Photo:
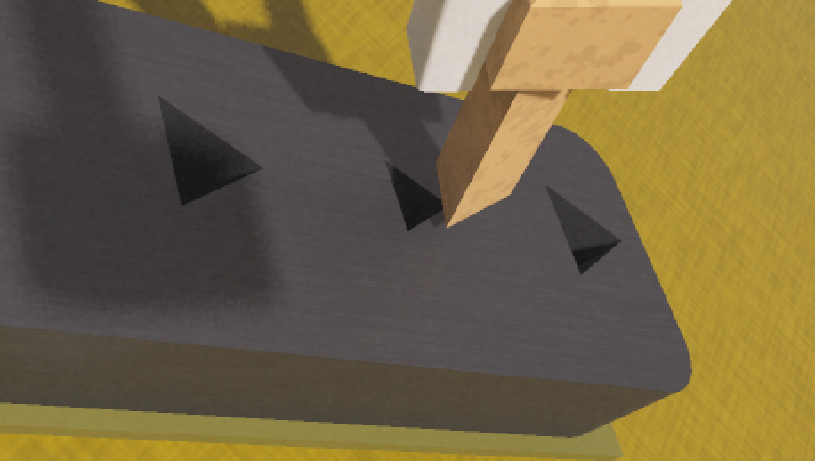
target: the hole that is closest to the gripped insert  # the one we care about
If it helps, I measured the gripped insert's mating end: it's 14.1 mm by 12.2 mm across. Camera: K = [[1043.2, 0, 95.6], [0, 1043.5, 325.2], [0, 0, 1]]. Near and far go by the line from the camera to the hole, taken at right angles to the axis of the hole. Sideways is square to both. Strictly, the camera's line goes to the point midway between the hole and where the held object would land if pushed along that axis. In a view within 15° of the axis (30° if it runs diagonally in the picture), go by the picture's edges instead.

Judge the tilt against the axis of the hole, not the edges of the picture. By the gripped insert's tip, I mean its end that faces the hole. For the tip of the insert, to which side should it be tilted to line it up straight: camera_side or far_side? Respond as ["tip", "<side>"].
["tip", "camera_side"]
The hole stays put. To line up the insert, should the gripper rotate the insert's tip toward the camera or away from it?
Rotate the tip 24.1° toward the camera.
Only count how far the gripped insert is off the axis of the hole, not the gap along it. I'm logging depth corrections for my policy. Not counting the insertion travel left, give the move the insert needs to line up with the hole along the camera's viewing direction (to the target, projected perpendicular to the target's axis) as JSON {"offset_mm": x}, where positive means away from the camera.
{"offset_mm": -5.0}
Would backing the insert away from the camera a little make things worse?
Yes
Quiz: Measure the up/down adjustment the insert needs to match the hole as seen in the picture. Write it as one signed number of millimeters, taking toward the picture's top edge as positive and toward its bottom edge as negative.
+4.9 mm
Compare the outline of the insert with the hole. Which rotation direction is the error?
Clockwise
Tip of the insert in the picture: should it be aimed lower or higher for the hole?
higher
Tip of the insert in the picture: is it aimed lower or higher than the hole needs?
lower
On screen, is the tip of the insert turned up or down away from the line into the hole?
down
